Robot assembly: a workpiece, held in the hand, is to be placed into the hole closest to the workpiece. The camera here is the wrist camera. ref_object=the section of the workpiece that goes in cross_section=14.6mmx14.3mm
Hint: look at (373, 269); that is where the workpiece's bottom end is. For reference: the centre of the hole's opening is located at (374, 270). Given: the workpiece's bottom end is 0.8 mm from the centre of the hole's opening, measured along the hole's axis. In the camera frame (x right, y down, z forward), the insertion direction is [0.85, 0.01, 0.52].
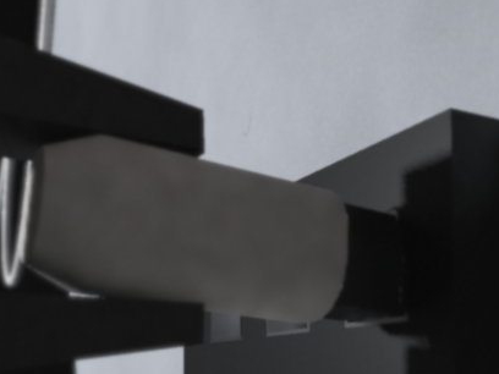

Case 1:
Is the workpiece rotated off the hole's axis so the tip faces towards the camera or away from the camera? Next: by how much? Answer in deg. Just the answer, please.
Towards, 1°
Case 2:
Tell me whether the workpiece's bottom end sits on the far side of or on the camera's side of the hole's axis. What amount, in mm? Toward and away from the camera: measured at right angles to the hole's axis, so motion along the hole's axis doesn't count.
Camera's side, 1.0 mm
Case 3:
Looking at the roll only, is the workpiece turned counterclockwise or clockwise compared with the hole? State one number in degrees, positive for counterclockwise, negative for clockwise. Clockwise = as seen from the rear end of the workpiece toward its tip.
0
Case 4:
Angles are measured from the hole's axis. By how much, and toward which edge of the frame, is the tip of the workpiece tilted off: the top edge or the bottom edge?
5° toward the bottom edge
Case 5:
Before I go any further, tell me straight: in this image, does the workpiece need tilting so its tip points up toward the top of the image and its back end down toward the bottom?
Yes
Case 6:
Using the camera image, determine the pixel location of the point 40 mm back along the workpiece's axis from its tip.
(95, 217)
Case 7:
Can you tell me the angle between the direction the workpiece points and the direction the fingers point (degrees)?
5°
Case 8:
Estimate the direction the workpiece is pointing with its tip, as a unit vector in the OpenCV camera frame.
[0.85, 0.10, 0.52]
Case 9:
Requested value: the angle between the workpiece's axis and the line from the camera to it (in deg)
57°
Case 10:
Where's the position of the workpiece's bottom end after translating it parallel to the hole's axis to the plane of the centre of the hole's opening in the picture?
(377, 269)
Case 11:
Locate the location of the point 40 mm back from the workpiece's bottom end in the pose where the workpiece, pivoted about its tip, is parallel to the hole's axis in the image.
(94, 247)
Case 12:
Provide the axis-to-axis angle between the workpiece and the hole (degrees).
5°
